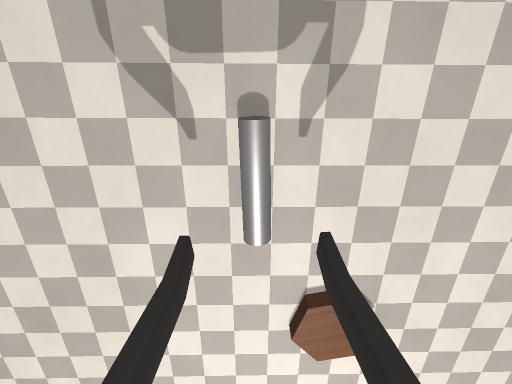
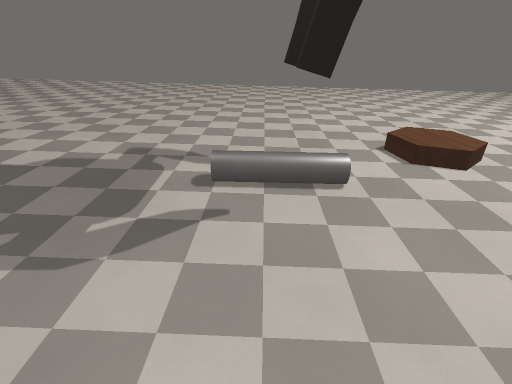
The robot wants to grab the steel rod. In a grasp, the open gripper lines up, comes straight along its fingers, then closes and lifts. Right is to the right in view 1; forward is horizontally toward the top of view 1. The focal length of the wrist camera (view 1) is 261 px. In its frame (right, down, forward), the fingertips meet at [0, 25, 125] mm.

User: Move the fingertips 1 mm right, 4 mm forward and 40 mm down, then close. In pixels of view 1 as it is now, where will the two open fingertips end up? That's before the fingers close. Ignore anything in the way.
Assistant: [206, 203] and [303, 200]

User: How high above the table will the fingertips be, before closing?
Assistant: 28 mm

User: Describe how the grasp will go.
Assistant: The fingers miss it, and close on air.
